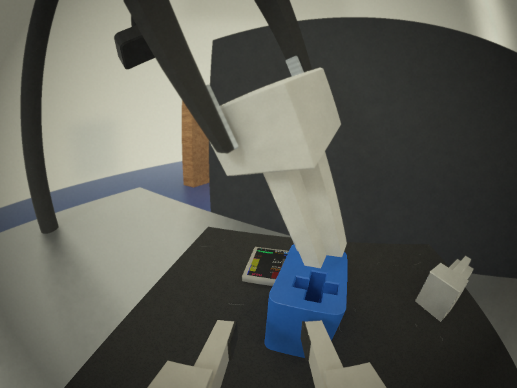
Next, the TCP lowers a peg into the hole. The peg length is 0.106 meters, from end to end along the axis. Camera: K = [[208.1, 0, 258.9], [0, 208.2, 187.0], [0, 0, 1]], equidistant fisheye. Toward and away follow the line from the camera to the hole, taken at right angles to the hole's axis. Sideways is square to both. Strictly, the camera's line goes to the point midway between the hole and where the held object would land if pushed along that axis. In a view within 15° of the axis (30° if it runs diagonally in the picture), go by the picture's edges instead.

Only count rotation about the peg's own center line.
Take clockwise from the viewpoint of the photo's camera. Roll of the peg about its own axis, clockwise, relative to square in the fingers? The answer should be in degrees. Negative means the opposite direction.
-18

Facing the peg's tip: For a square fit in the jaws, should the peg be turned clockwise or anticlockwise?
Anticlockwise

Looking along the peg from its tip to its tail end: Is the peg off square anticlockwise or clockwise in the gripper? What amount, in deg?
18° clockwise

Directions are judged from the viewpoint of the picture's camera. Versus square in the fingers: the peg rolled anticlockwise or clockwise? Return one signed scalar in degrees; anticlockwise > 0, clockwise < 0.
18
